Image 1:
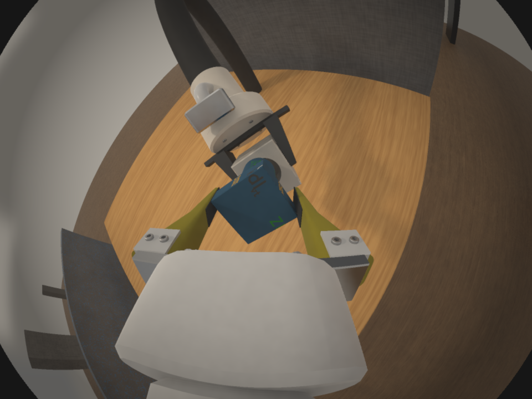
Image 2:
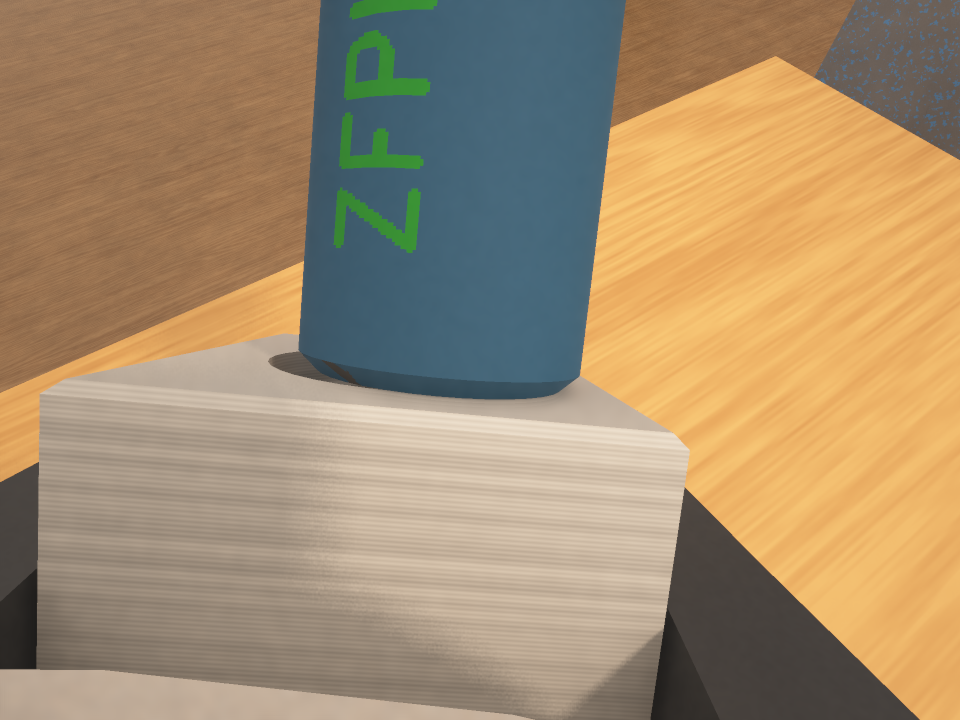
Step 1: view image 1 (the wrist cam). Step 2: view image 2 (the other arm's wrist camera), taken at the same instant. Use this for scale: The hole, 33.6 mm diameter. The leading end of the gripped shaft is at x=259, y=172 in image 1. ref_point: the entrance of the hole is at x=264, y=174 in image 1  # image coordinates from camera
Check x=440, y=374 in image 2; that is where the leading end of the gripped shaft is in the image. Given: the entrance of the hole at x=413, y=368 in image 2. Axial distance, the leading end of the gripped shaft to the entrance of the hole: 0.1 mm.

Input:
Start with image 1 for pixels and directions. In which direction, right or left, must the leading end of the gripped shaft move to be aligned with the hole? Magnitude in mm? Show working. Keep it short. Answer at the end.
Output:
Tip at x=259, y=172, hole at x=264, y=174
Gap along the axis ≈ 0.1 mm
Pushed straight in, it lands at x=259, y=172
Its miss has a component of 5.5 px left
Scale that way ≈ 0.99 px/mm
Offset = 5.5 / 0.99 = 5.6 mm
Answer: right, 5.6 mm

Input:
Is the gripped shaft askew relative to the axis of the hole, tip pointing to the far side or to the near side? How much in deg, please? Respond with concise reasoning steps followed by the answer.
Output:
Tip at x=259, y=172
50 mm back along its center line: x=256, y=192
If it were straight, that would be at x=256, y=192
The difference has a component of 0.0 px to the near side
At about 1.21 px/mm, that's 0.0 / 1.21 = 0.0 mm
Its tail end leans asin(0.0 / 50) = 0° that way
Answer: 0°

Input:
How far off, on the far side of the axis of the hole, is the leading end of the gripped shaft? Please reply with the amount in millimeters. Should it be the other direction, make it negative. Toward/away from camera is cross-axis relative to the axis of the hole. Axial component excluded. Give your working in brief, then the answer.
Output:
Image 1: tip at x=259, y=172, hole at x=264, y=174
Image 2: tip at x=440, y=374, hole at x=413, y=368
Let g be the gap along the axis, d the offset away from image 1's camera, and s the offset to the right in image 1
s ≈ -5.5 mm
In image 1 it looks -1.4 mm out along the axis: 0.31 g + 0.95 d + 0.05 s = -1.4
In image 2 it looks -0.5 mm out along the axis: 0.99 g + 0.1 d + 0.09 s = -0.5
Solving: g = 0.1 mm, d = -1.2 mm
Answer: -1.2
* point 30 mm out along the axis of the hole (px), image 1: x=264, y=184
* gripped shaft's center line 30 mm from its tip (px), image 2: x=465, y=106
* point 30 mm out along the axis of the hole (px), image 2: x=435, y=117
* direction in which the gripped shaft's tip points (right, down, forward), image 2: [-0.10, 0.99, 0.11]
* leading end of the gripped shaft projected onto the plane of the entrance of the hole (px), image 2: x=440, y=376
